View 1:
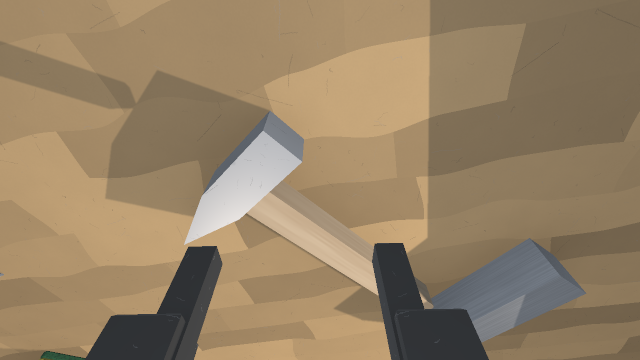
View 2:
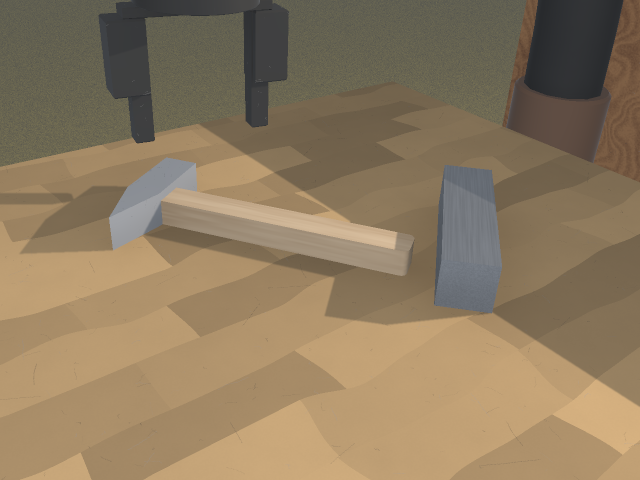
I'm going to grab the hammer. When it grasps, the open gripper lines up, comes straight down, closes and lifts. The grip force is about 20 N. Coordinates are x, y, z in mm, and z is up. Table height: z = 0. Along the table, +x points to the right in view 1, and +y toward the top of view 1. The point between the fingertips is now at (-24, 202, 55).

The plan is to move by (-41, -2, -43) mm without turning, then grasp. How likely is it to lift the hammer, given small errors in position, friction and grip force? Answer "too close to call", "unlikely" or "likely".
too close to call
